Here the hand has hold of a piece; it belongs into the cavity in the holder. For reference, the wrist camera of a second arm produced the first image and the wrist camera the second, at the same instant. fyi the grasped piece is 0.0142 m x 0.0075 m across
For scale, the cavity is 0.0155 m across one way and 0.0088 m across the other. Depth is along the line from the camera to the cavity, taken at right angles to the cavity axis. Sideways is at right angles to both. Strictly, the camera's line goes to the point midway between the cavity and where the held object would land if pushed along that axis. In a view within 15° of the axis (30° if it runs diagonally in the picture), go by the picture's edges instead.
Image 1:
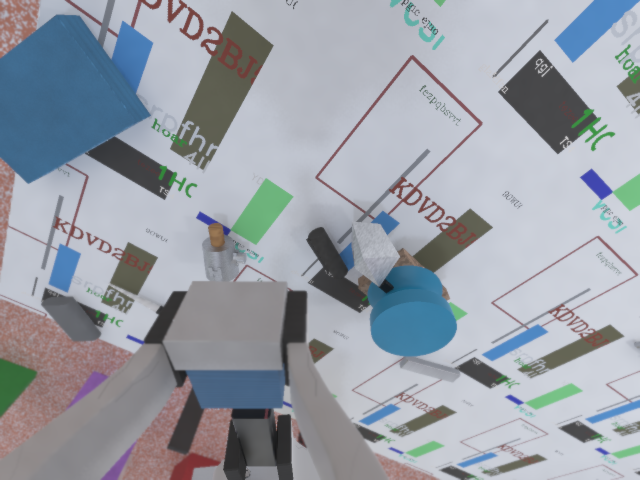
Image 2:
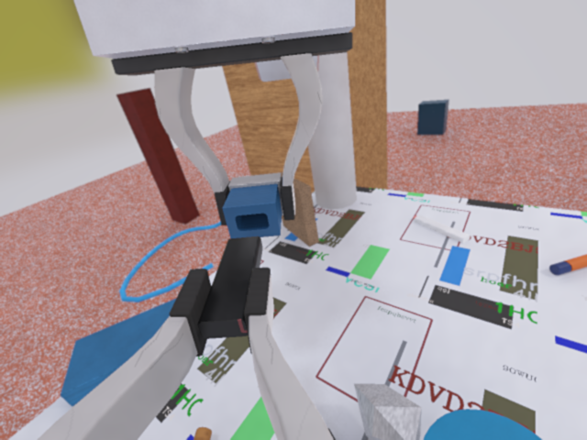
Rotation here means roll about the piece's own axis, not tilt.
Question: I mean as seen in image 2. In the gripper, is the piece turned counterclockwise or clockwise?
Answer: counterclockwise
